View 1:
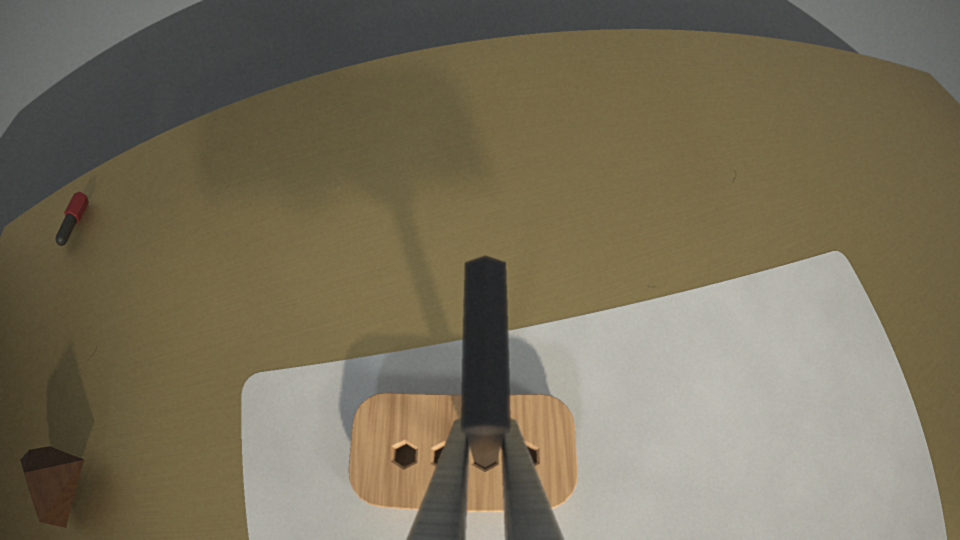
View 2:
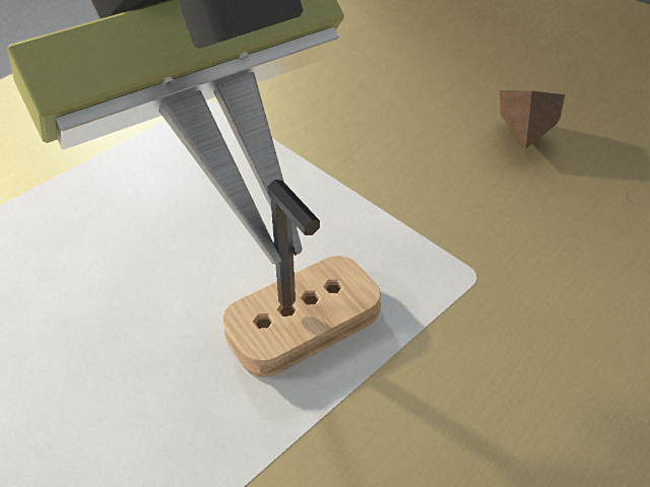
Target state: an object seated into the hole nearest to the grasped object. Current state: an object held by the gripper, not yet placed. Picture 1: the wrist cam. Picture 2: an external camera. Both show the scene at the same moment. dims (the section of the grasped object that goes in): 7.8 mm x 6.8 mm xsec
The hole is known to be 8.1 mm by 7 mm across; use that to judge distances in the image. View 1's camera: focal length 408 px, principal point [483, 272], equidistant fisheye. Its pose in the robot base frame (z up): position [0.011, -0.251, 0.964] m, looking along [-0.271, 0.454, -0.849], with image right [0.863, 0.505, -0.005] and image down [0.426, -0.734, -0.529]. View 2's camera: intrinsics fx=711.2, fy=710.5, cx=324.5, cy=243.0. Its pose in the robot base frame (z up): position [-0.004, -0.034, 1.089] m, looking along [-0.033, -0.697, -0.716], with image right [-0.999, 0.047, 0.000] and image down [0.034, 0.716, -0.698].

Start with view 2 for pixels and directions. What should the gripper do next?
It's lined up and straight, so push it straight in.
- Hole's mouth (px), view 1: [485, 456]
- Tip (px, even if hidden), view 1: [485, 454]
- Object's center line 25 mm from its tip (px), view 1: [485, 443]
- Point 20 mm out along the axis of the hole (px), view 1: [485, 448]
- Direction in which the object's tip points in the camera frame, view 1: [0.00, 0.53, 0.85]
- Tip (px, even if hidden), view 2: [287, 301]
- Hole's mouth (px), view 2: [287, 309]
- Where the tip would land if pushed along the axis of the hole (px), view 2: [287, 309]
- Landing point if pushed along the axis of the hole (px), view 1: [485, 456]
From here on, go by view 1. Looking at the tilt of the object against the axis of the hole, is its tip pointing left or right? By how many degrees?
0 degrees
